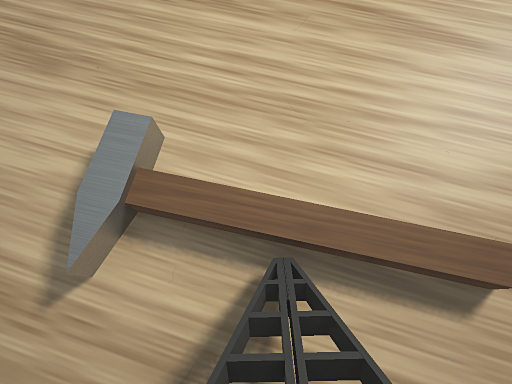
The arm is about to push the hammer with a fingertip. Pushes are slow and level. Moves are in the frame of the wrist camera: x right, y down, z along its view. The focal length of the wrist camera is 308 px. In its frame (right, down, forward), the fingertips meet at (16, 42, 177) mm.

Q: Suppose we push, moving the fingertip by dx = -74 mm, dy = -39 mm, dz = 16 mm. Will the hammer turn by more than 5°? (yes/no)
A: yes

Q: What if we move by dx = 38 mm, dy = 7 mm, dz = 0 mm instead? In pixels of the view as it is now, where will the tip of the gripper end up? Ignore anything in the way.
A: (348, 277)
